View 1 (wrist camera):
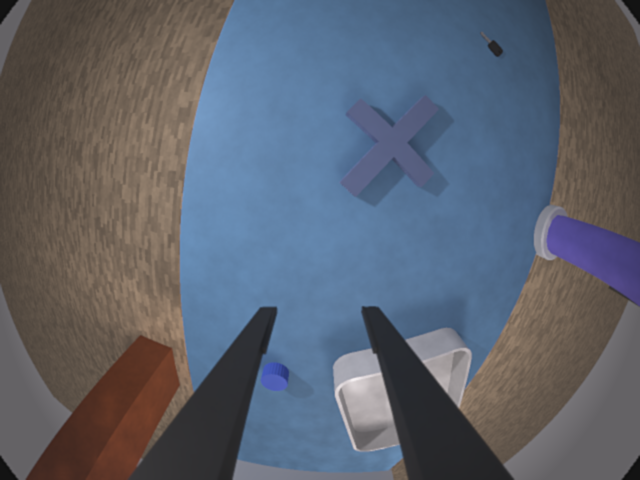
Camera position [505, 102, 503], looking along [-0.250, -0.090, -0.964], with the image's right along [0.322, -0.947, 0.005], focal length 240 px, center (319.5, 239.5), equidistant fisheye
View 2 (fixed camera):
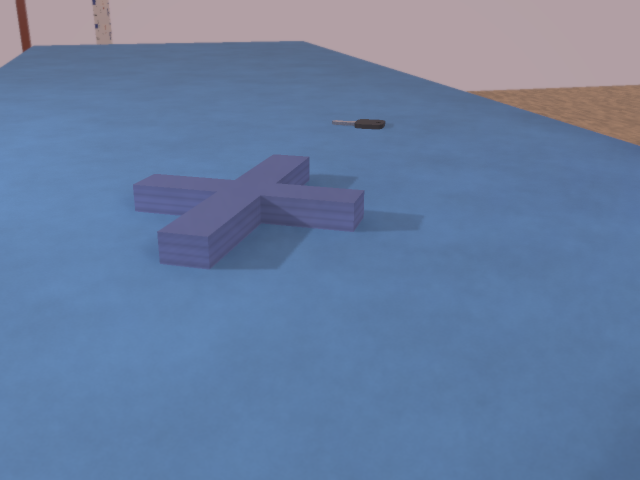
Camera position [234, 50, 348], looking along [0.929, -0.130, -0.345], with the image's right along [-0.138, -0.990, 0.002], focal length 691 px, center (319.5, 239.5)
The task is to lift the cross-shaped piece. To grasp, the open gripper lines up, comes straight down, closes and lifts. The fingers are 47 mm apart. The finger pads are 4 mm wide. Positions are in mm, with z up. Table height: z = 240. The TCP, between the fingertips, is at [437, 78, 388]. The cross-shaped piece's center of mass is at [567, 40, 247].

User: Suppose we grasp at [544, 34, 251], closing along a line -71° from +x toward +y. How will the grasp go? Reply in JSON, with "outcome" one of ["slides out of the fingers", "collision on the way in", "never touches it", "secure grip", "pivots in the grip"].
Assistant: {"outcome": "collision on the way in"}
